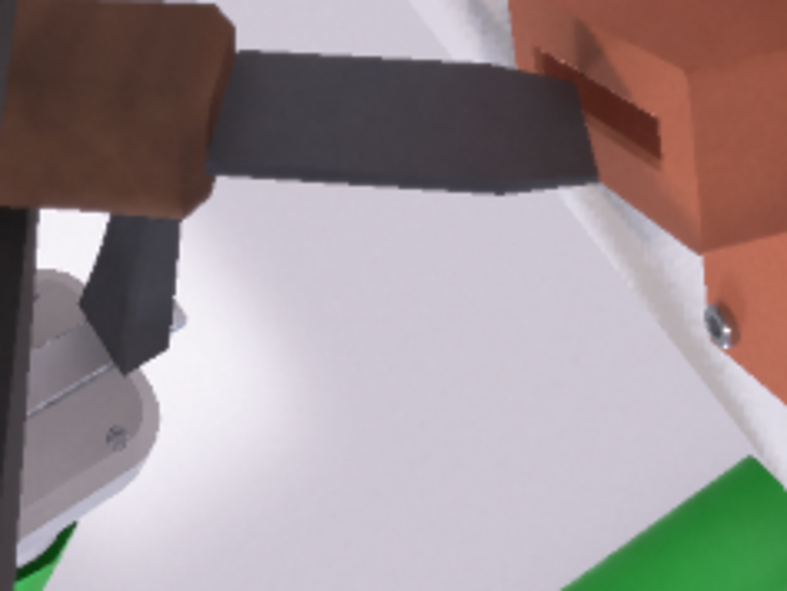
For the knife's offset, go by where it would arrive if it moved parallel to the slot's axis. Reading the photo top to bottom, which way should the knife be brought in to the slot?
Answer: Toward the top
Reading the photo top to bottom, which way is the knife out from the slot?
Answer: Toward the bottom
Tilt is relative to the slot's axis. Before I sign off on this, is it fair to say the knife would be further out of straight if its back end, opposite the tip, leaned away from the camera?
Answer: Yes
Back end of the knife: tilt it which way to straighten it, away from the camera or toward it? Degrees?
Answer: Toward the camera, 11.9°
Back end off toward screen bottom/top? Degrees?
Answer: Toward screen top, 17.2°
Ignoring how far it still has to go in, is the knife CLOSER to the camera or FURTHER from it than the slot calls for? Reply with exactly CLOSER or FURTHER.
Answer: CLOSER
